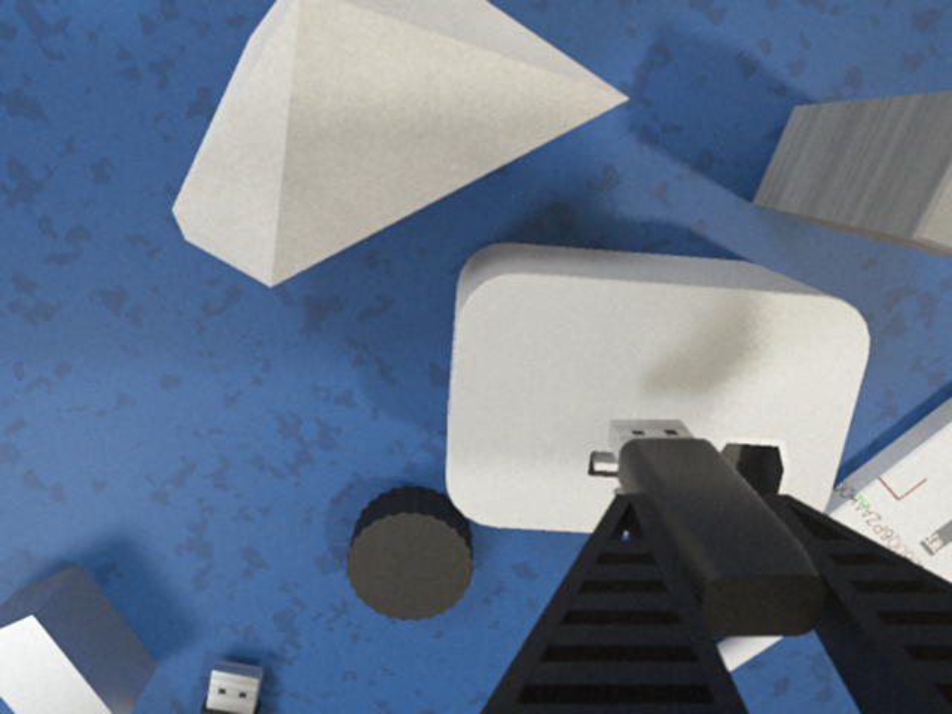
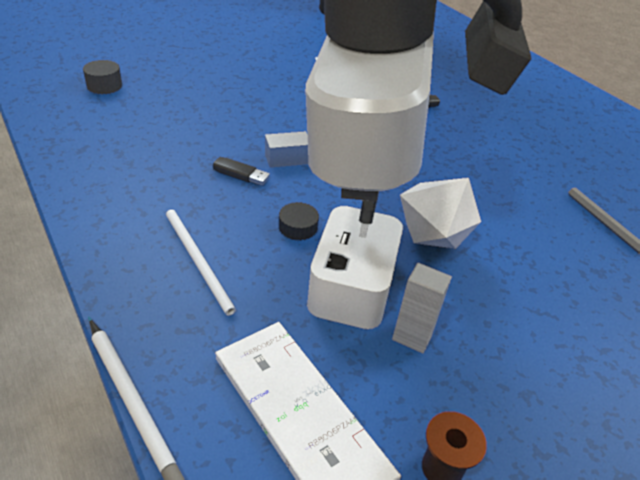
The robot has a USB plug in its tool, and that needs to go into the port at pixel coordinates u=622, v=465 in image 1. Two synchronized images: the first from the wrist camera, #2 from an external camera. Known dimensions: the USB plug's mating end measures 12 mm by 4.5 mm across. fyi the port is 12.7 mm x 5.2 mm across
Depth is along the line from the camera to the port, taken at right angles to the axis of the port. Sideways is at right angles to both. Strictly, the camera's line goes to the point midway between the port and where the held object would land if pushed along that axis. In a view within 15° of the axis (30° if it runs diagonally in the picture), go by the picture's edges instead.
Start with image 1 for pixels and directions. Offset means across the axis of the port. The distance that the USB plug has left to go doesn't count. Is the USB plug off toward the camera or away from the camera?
toward the camera
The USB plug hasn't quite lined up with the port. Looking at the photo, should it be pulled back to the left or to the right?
It should be pulled back to the left.
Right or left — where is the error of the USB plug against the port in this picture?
Right
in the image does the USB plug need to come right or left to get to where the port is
left
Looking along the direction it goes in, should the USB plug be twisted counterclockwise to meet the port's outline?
No.
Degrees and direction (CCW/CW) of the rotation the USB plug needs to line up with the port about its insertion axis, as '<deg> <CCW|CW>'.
4 CW
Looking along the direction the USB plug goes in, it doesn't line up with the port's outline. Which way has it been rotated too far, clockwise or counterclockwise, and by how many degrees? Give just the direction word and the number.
counterclockwise 4
